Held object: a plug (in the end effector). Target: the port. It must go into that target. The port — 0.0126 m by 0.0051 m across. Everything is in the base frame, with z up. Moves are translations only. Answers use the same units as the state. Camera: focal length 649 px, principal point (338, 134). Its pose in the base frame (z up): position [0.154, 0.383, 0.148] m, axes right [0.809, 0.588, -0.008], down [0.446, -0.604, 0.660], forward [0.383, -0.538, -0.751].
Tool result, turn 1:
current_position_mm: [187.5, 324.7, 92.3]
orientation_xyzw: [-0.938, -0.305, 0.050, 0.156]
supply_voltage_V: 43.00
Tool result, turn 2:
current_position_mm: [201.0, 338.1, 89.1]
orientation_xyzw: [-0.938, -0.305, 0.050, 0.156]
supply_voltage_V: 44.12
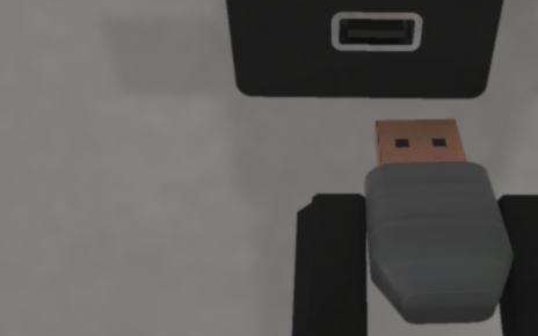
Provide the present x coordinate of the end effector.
201.0 mm
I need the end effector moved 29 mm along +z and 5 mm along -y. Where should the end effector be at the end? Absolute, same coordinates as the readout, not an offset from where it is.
[201.0, 333.1, 118.1]
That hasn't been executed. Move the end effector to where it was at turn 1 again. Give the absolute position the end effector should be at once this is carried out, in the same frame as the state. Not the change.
[187.5, 324.7, 92.3]
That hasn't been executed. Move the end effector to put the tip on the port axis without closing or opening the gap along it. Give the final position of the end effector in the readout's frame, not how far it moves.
[193.4, 339.5, 89.1]
